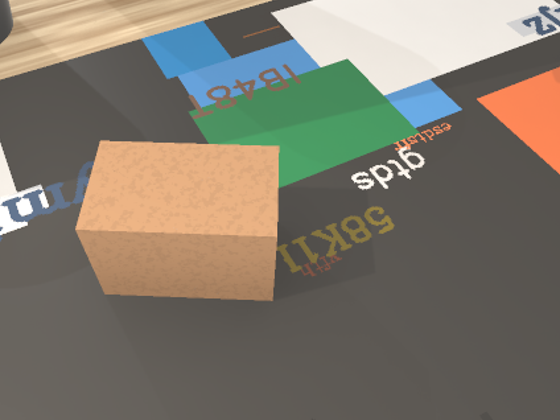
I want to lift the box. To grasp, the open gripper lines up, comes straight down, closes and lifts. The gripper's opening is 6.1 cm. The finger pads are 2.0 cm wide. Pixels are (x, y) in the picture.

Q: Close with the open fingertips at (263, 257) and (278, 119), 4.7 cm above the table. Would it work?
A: No
